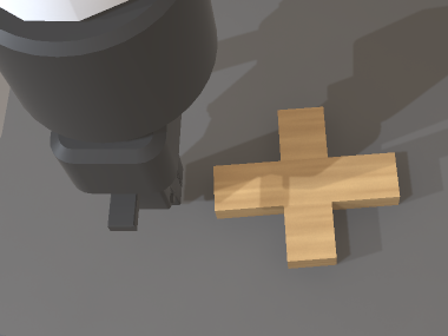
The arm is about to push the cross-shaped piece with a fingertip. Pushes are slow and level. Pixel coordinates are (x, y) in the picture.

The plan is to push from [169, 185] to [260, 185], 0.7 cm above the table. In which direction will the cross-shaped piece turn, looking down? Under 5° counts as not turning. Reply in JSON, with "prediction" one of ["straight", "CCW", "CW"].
{"prediction": "straight"}
